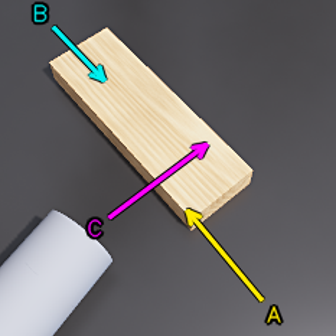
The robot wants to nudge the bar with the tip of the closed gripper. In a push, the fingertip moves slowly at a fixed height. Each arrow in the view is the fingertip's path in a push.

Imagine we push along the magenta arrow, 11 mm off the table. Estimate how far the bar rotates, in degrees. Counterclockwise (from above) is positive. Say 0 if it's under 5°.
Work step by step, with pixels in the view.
The push goes from [110, 217] to [205, 145].
In the view, it goes mostly right.
The center of mass is at [145, 120].
The push's line passes below the center of mass.
Pushing right, below the center of mass, turns it counterclockwise.
Answer: 33
